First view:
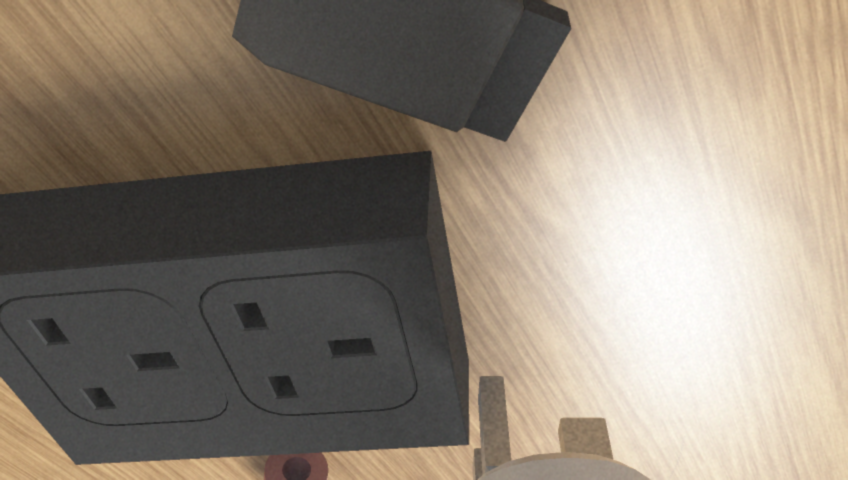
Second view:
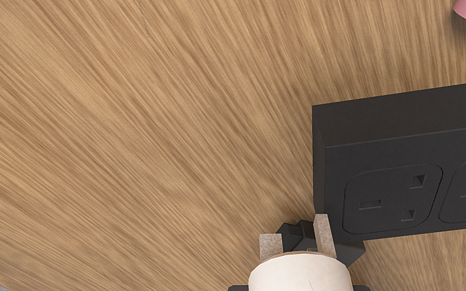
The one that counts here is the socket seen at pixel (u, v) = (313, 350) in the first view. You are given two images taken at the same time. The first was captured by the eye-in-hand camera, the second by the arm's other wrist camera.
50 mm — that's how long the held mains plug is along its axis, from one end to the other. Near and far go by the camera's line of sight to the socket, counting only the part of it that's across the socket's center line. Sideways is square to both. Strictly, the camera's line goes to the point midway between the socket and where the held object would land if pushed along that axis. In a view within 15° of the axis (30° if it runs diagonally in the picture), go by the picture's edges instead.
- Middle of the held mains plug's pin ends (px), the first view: (539, 422)
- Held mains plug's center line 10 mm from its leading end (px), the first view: (545, 472)
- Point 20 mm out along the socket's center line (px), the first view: (297, 439)
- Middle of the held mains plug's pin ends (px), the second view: (290, 235)
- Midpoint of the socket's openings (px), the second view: (389, 202)
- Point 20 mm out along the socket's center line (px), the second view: (407, 245)
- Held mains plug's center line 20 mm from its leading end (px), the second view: (296, 286)
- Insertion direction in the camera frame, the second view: [-0.04, -0.68, 0.74]
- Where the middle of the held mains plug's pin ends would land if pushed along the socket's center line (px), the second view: (284, 204)
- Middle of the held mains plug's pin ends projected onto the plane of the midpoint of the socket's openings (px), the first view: (533, 358)
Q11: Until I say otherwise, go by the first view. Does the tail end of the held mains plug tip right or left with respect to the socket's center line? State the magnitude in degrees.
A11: Right, 2°
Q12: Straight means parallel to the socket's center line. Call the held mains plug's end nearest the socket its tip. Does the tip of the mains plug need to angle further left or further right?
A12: Further right
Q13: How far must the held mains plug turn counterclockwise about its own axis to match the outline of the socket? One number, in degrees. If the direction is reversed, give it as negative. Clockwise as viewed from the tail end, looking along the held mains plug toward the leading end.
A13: 9
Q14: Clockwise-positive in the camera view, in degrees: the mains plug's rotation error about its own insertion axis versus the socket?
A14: 9°
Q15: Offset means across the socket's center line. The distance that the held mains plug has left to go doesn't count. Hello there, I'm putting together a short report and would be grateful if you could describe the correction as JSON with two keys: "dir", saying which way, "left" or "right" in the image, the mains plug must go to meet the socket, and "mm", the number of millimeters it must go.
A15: {"dir": "left", "mm": 43.0}
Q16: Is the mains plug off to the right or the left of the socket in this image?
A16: The right
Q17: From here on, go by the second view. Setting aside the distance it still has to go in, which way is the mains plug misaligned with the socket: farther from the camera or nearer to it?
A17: Nearer
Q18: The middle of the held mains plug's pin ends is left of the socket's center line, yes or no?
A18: Yes
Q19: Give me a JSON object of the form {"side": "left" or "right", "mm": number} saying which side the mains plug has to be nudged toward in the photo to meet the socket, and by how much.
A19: {"side": "right", "mm": 40.1}
